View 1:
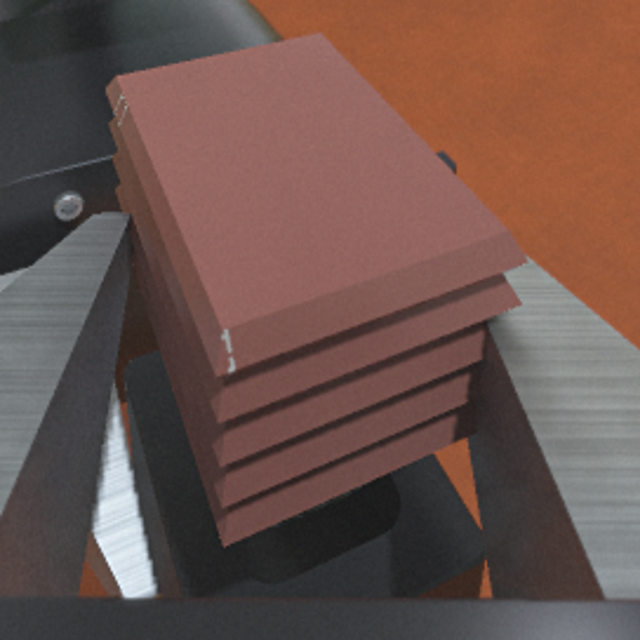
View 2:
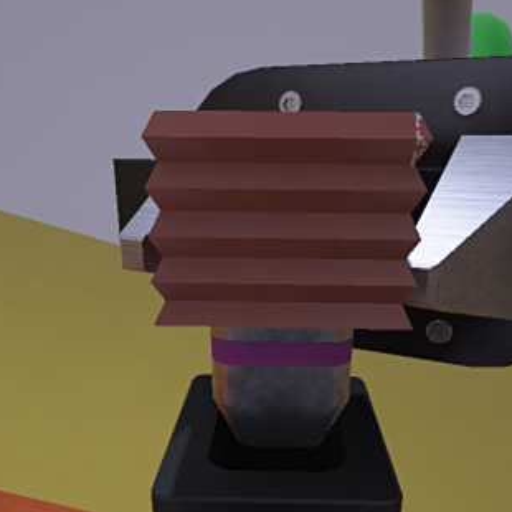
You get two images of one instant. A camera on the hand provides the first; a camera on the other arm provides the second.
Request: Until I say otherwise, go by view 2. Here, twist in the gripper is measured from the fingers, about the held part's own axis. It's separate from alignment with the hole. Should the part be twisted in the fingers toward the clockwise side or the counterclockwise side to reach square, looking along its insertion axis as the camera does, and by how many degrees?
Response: the clockwise side, 23 degrees
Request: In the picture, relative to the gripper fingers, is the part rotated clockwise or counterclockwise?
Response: It's rotated counterclockwise.
